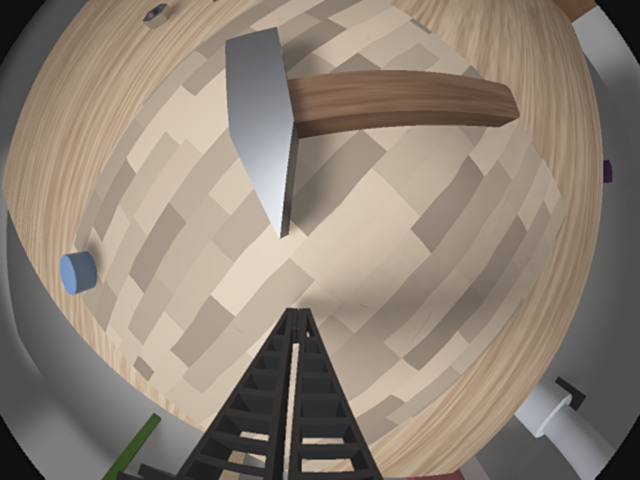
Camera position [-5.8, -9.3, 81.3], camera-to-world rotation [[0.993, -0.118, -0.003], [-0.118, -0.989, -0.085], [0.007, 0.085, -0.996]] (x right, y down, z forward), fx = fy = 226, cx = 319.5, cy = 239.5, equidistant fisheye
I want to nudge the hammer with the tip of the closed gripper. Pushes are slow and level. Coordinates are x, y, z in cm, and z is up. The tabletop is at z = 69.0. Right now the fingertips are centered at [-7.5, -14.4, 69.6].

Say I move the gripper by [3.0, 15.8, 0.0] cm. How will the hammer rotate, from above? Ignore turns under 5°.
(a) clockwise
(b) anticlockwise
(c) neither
b

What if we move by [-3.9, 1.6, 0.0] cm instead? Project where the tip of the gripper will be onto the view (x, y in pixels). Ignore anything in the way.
[229, 295]

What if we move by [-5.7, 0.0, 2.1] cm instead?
[192, 335]
